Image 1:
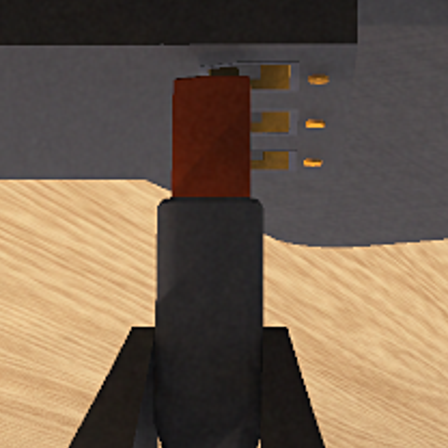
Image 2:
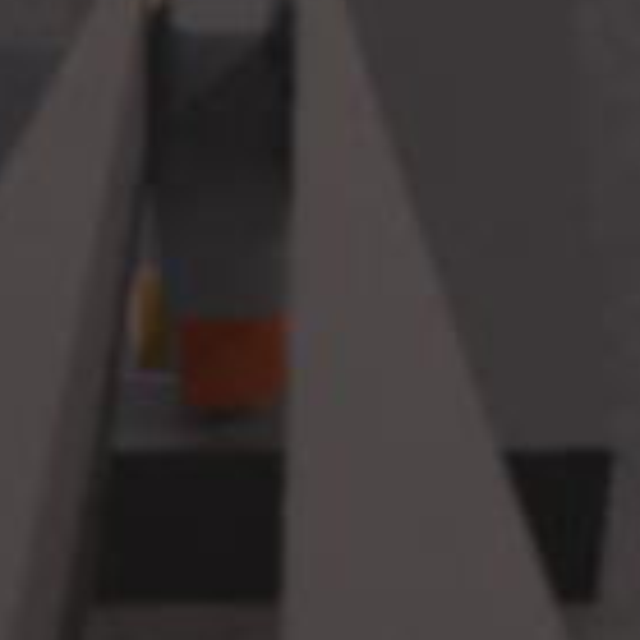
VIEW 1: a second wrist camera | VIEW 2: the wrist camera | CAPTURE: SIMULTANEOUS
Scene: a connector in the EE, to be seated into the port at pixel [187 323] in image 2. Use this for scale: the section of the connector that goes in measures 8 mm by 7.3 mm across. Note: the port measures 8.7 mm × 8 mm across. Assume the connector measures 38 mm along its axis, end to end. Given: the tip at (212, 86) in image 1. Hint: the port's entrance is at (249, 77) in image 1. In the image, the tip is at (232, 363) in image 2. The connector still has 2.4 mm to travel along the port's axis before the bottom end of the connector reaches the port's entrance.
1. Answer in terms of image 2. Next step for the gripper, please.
Move the connector 3.1 mm left and 5.6 mm away from the camera. Then guide it straight in.

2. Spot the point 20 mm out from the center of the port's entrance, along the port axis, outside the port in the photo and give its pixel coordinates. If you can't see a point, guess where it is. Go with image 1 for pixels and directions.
(248, 277)

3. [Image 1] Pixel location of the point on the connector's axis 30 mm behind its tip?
(209, 401)

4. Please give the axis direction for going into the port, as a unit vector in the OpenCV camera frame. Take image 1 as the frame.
[0.00, -0.96, 0.27]

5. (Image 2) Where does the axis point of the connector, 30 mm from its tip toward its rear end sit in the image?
(223, 80)

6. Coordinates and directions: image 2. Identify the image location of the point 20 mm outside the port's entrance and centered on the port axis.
(179, 143)

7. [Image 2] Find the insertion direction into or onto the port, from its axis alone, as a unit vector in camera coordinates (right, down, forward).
[-0.01, 0.78, 0.63]

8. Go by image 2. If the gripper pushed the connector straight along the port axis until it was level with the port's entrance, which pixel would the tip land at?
(233, 384)

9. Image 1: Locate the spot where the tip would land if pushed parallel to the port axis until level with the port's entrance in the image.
(212, 61)

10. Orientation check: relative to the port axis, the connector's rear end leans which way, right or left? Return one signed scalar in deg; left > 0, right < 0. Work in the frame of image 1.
0
